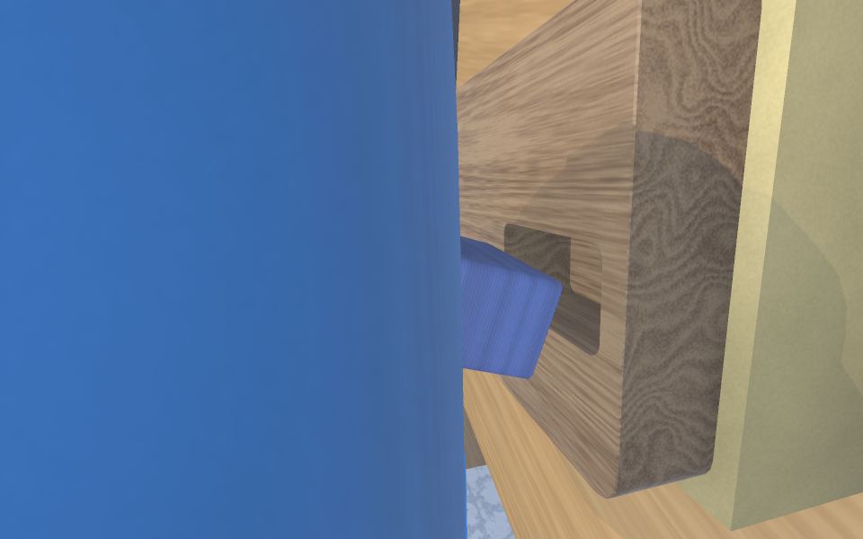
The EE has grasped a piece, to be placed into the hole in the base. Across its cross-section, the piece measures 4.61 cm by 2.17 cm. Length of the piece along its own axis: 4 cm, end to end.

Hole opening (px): [542, 278]
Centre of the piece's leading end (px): [504, 299]
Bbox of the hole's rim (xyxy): [503, 222, 603, 360]
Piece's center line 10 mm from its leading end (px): [468, 291]
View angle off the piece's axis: 64°
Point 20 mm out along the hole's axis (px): [469, 286]
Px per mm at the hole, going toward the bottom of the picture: 3.8
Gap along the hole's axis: 12 mm
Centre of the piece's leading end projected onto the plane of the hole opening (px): [545, 293]
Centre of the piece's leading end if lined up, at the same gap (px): [501, 283]

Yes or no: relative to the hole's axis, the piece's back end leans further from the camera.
No

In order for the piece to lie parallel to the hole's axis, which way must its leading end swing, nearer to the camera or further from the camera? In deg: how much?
Nearer, 5°

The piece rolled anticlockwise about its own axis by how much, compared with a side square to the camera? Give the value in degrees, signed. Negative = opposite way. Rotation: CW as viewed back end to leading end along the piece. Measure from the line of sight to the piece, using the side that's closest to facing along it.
-13

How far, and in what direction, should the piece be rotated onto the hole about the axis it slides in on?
3 degrees counterclockwise

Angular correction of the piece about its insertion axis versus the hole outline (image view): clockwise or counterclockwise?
counterclockwise

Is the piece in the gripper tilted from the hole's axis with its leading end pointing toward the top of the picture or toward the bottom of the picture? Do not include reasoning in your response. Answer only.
Down
